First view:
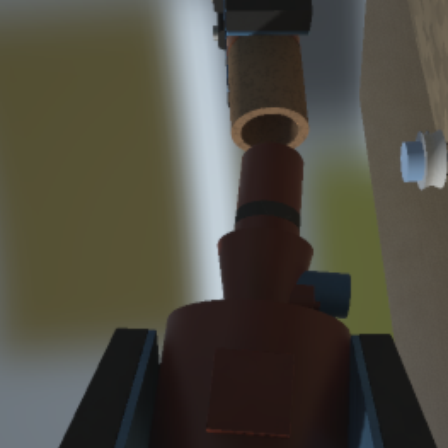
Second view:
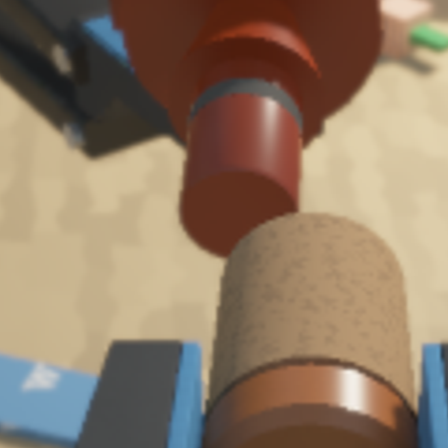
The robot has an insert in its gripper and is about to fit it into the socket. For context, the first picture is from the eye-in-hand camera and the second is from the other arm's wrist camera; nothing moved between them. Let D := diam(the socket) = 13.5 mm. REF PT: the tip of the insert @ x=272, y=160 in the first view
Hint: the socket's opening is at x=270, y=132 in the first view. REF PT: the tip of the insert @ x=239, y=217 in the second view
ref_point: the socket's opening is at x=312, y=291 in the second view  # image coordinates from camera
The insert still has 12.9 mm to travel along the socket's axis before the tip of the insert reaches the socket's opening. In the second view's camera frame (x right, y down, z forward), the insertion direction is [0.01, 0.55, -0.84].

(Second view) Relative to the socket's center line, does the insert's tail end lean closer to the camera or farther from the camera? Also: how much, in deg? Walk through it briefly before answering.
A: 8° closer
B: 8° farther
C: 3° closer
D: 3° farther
Tip at x=239, y=217
30 mm back along its center line: x=249, y=66
If it were straight, that would be at x=252, y=95
The difference has a component of 29.2 px closer to the camera
At about 7.22 px/mm, that's 29.2 / 7.22 = 4.0 mm
Its tail end leans asin(4.0 / 30) = 8° that way, so its tip points farther from the camera
Answer: A
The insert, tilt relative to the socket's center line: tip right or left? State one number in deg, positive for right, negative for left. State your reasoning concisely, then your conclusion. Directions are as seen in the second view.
Tip at x=239, y=217
30 mm back along its center line: x=249, y=66
If it were straight, that would be at x=252, y=95
The difference has a component of 3.6 px left
At about 7.93 px/mm, that's 3.6 / 7.93 = 0.5 mm
Its tail end leans asin(0.5 / 30) = 1° that way, so its tip points right
Answer: +1
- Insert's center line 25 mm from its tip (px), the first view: x=263, y=266
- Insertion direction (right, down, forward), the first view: [-0.06, -0.93, 0.37]
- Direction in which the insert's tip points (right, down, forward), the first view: [0.07, -0.92, 0.38]
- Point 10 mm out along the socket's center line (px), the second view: x=313, y=237
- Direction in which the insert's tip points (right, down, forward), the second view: [0.01, 0.66, -0.75]
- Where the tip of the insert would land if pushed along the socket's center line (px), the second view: x=231, y=285
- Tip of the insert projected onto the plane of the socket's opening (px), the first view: x=269, y=110
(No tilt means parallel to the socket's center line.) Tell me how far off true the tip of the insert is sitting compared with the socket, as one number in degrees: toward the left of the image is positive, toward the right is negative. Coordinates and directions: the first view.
-8°
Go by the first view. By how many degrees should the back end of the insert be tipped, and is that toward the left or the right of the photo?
8°, toward the right.
